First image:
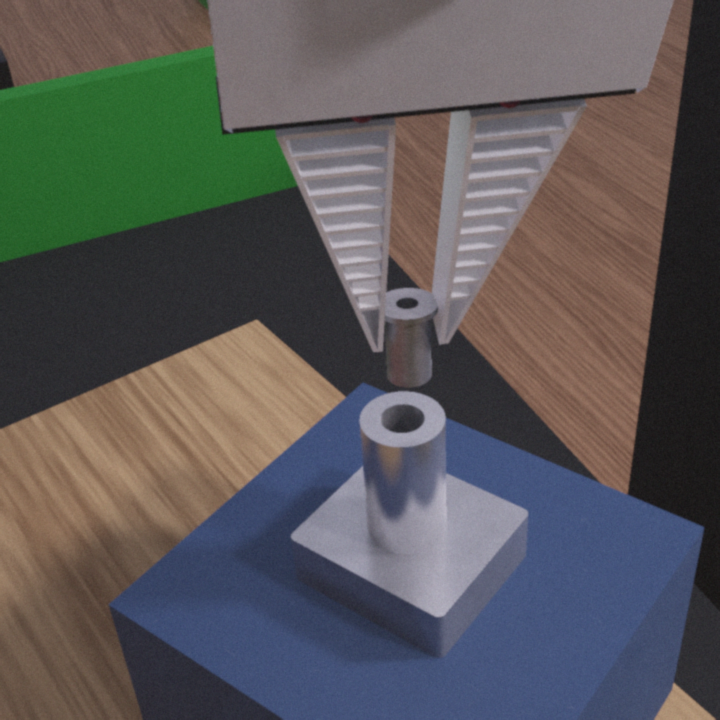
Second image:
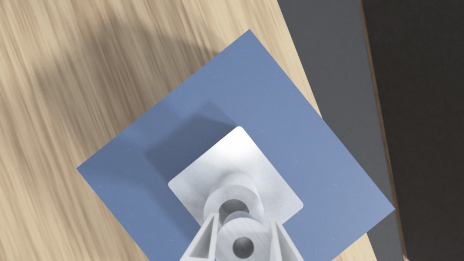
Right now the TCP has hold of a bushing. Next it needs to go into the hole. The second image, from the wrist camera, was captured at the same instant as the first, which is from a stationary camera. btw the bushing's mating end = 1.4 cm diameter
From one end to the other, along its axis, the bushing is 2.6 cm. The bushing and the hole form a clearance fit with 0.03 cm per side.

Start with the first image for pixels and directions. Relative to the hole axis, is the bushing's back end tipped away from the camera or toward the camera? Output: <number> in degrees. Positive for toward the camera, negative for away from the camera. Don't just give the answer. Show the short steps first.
If it were straight, the bushing would be seen about 52° from end-on
It's seen about 56° from end-on
Its back end leans 56 - 52 = 4° away from the camera, so its tip points toward the camera
=> -4
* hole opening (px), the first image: (402, 418)
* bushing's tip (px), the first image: (409, 374)
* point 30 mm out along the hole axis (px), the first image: (399, 344)
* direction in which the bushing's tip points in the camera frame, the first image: [0.05, 0.84, 0.54]
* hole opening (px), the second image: (233, 214)
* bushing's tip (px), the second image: (240, 228)
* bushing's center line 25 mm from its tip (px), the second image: (243, 246)
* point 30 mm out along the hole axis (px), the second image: (233, 236)
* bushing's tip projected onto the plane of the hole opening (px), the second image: (239, 216)
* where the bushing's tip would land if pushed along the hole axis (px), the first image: (410, 418)
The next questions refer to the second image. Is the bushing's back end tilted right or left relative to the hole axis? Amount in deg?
right, 1°
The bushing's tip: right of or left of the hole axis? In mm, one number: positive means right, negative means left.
+2.6
